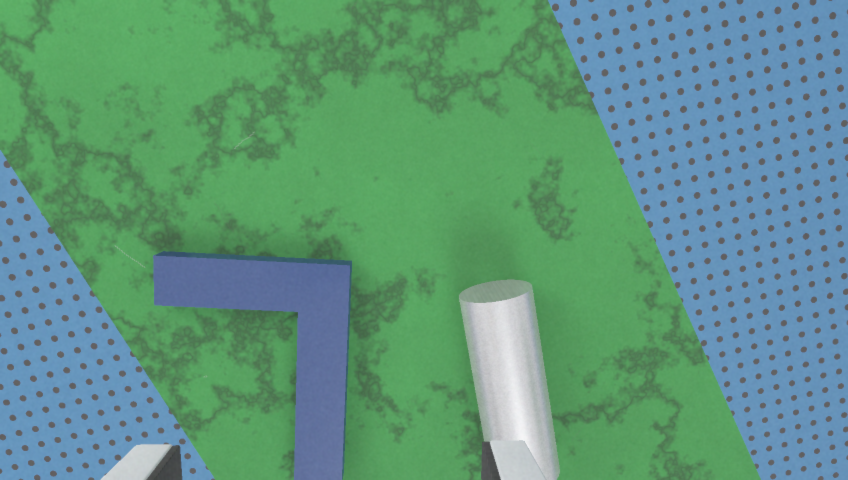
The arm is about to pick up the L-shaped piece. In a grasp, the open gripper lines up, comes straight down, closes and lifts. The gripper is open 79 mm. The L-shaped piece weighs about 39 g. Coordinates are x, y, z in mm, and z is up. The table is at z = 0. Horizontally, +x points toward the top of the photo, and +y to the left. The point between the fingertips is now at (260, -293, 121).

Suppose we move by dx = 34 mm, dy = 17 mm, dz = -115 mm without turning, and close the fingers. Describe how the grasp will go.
A finger hits the L-shaped piece on the way in.

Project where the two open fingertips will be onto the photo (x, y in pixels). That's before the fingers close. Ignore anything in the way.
(238, 253) and (411, 254)

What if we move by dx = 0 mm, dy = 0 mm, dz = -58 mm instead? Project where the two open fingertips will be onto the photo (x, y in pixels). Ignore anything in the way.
(244, 373) and (459, 372)
